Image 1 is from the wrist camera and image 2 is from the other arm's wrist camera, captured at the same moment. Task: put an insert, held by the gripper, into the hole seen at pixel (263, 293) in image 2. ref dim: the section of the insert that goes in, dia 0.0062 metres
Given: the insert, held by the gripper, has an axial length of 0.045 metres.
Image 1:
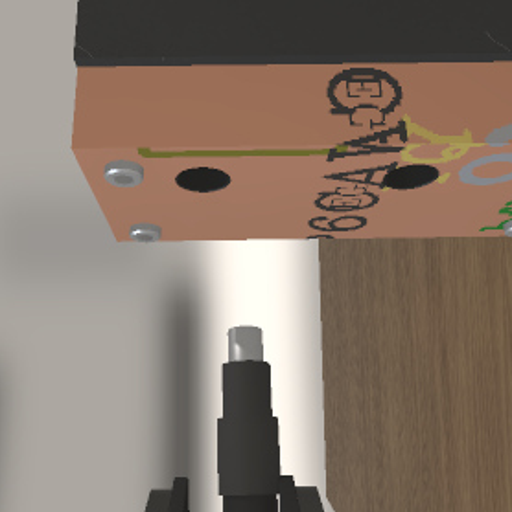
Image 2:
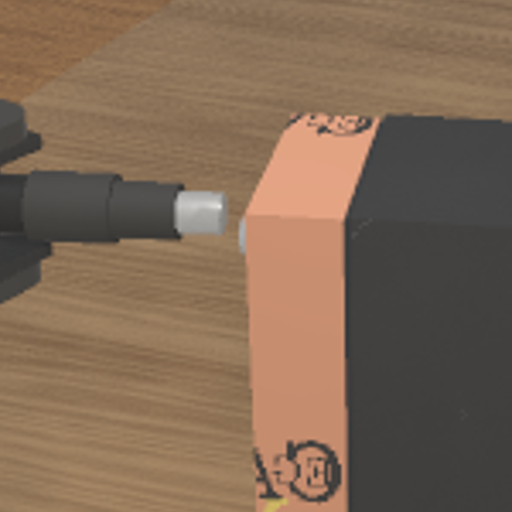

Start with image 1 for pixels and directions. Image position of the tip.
[245, 329]
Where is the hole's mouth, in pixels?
[203, 180]
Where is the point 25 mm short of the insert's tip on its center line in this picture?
[249, 475]
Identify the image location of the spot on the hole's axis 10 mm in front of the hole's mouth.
[203, 249]
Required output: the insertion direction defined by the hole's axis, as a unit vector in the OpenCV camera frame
[-0.02, -0.95, 0.33]
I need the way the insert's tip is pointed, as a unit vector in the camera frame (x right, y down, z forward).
[-0.02, -0.94, 0.34]
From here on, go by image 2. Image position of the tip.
[223, 213]
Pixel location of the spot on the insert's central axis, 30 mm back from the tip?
[19, 204]
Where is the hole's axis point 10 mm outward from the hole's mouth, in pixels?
[185, 288]
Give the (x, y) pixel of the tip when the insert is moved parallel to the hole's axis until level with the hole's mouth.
[311, 218]
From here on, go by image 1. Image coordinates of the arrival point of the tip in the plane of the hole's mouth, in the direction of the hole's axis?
[243, 262]
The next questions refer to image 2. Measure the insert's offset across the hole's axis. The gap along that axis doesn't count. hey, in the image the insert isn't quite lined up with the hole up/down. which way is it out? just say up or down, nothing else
up
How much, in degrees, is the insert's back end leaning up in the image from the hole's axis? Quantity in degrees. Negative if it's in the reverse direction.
-1
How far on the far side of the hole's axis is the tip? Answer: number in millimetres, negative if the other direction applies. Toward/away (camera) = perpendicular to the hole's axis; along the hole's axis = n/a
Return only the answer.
33.0
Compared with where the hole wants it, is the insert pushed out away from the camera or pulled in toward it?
Pushed out
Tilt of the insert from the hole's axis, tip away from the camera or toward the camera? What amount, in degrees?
Away, 1°
